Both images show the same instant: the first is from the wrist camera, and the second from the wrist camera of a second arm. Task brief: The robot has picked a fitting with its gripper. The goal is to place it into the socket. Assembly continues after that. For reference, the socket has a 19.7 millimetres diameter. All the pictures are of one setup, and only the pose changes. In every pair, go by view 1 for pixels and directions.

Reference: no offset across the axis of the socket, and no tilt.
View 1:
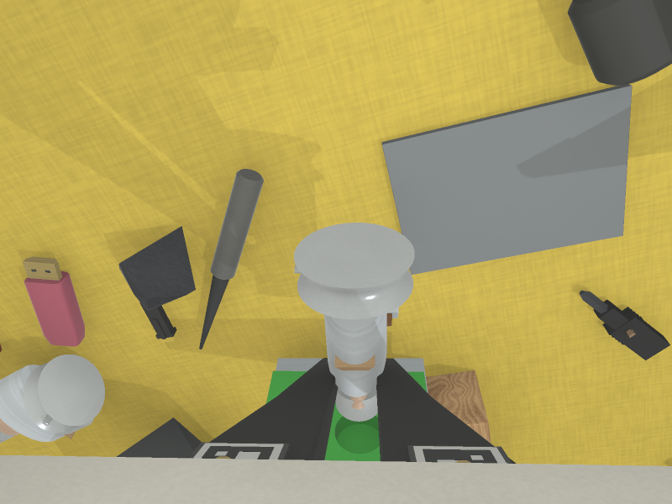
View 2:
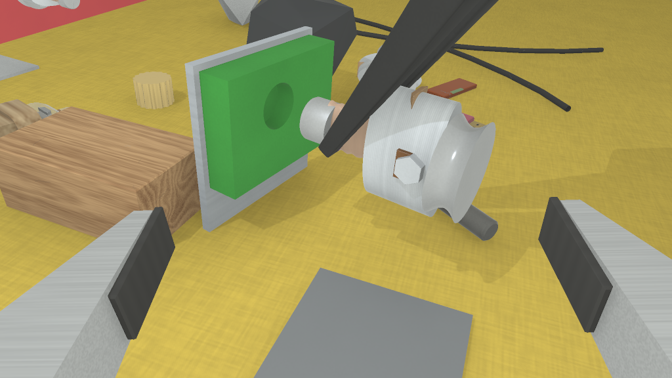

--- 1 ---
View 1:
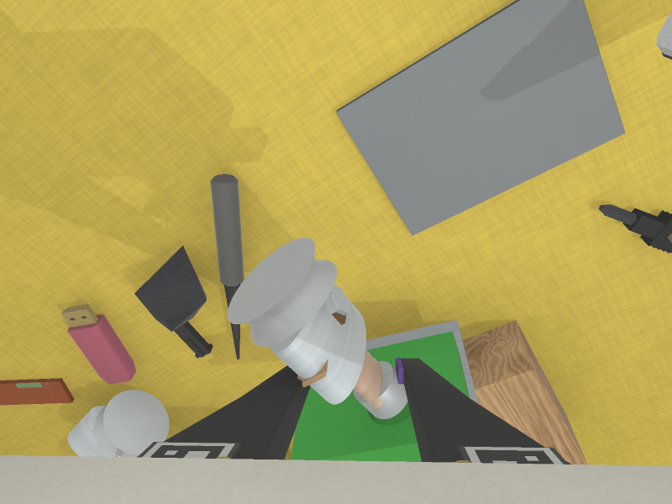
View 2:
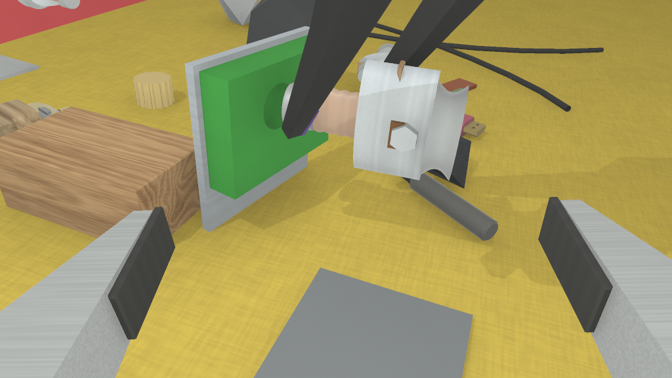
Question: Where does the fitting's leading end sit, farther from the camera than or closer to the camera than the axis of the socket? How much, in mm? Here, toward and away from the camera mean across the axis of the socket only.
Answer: 3.3 mm closer
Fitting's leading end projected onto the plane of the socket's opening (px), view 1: (395, 409)

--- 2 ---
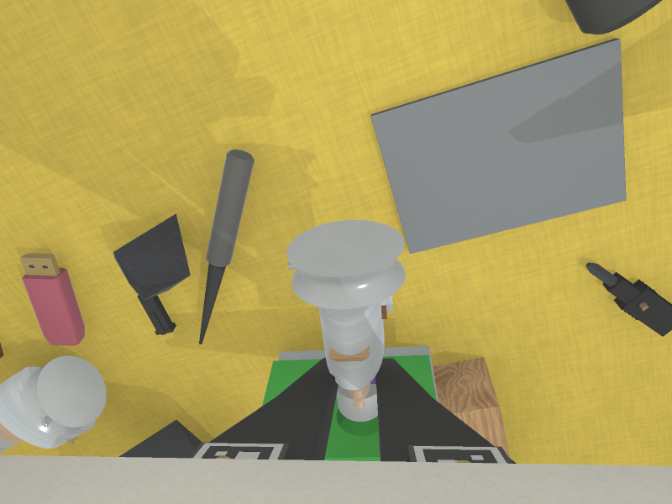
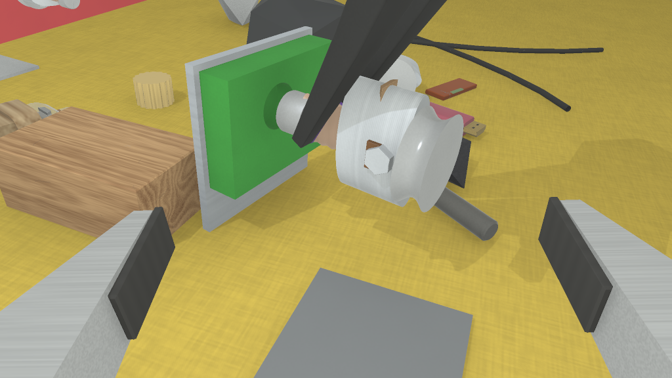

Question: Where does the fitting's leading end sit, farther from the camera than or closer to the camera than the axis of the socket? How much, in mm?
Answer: 0.4 mm farther
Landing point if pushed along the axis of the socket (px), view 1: (362, 413)

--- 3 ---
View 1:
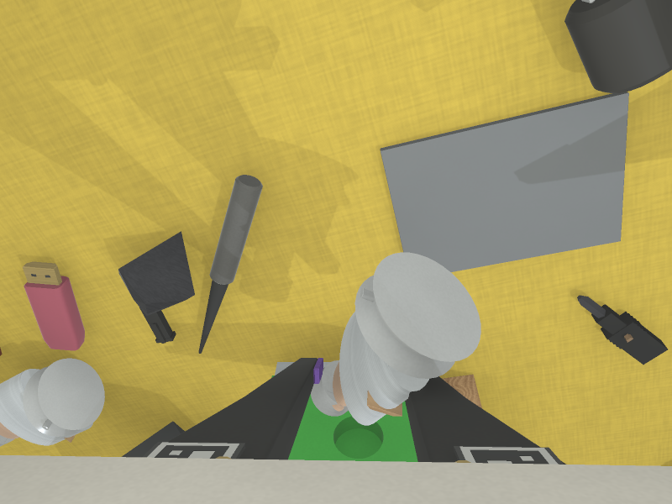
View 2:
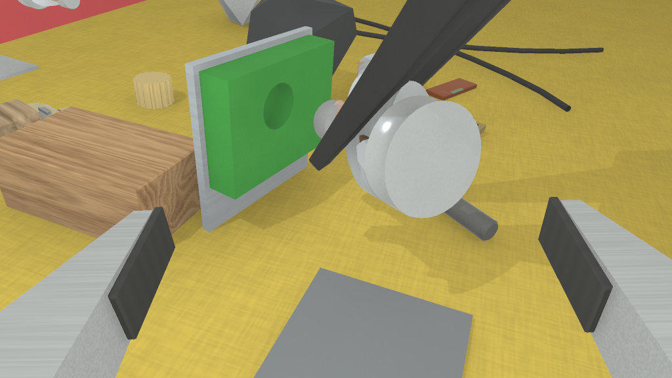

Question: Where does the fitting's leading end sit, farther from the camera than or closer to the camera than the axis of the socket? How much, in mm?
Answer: 4.7 mm farther
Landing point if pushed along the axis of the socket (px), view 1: (333, 427)

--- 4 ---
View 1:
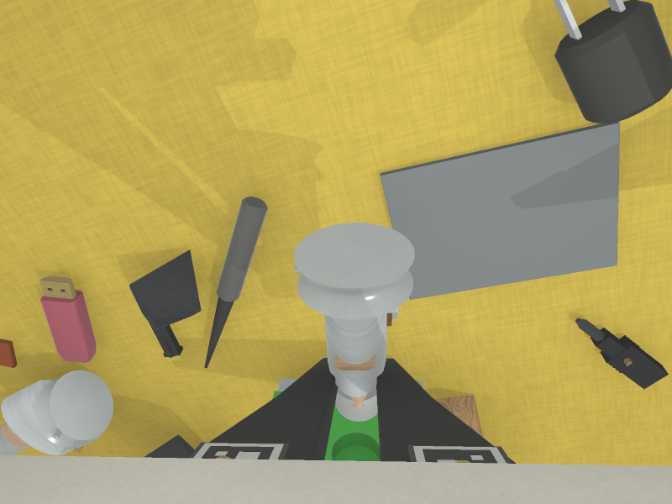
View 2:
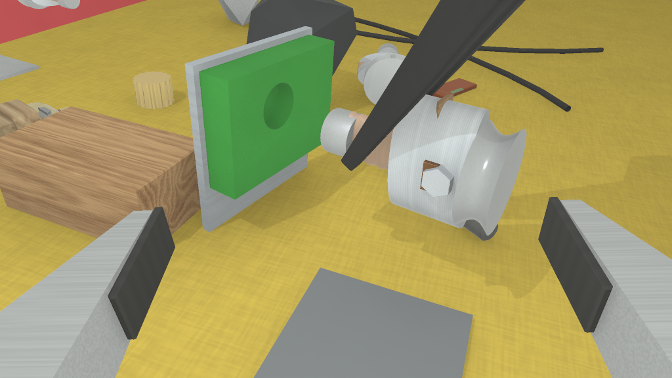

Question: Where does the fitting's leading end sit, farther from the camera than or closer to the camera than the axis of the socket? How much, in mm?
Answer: 0.8 mm farther
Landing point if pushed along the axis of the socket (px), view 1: (360, 451)
